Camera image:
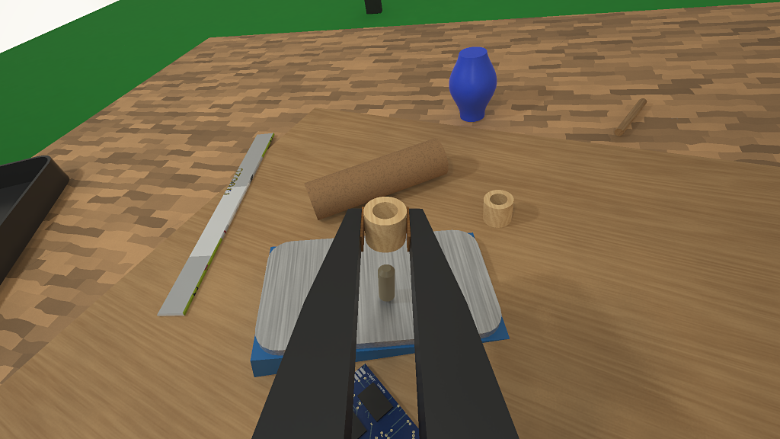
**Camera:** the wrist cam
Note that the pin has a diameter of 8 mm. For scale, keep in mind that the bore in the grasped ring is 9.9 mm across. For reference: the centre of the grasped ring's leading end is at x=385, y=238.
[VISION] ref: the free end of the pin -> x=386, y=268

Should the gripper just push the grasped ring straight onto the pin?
Yes. It's lined up and straight, so guide it straight on.
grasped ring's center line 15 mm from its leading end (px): x=385, y=211
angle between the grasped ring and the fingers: 90 deg
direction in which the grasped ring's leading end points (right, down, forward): [0.01, 0.72, 0.70]
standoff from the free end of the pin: 21 mm
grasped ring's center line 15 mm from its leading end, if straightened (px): x=385, y=211
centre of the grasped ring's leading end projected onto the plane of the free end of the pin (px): x=386, y=269
